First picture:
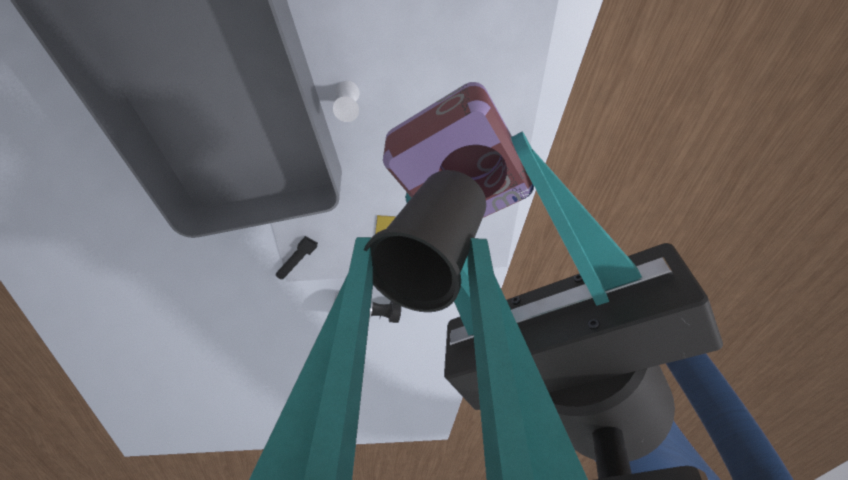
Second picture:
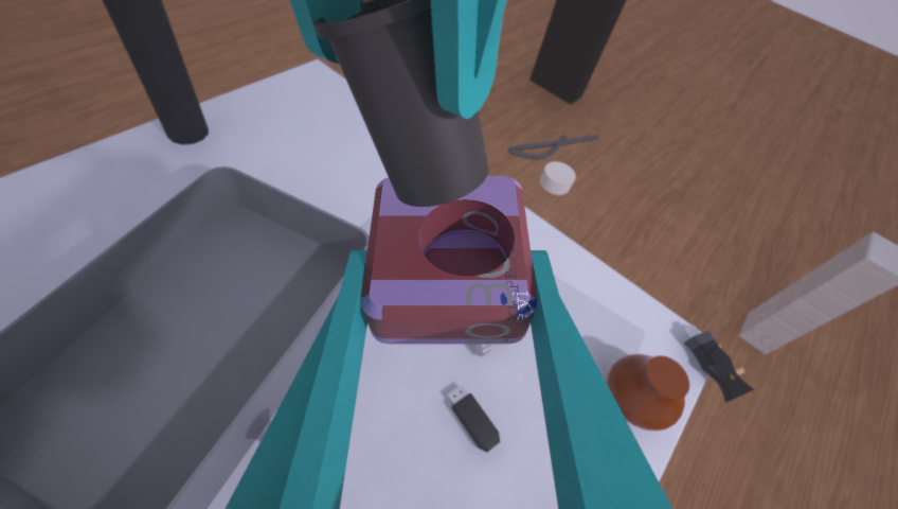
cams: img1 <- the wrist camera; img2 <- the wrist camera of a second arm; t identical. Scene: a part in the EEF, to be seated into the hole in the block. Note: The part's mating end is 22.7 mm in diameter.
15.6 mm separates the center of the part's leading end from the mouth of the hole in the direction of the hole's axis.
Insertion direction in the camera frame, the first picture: [0.00, -0.70, 0.71]
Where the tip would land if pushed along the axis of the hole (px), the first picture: [450, 173]
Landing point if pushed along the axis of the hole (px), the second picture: [442, 221]
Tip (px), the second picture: [441, 178]
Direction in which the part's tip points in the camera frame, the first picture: [0.36, -0.59, 0.72]
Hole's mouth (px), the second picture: [466, 235]
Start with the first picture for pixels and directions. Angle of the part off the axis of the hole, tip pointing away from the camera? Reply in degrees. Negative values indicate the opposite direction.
9
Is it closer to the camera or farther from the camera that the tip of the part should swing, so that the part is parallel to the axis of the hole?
Closer
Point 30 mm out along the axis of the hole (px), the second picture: [471, 144]
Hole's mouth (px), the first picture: [472, 174]
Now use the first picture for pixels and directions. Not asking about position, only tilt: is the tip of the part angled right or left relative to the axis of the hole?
Right
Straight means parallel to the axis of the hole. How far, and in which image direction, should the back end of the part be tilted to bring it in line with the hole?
20° to the right
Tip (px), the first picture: [453, 200]
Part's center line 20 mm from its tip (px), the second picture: [415, 95]
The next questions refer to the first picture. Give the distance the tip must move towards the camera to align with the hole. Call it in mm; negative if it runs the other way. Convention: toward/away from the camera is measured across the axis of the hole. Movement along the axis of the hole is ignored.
-1.8
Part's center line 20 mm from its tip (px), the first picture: [432, 235]
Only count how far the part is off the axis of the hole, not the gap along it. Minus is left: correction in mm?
7.7 mm
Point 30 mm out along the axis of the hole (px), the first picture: [480, 231]
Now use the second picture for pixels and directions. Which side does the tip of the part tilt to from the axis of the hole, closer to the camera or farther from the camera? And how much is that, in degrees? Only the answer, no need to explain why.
16° closer
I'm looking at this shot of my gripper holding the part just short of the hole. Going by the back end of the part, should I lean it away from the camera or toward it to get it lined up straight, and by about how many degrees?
Toward the camera, 16°
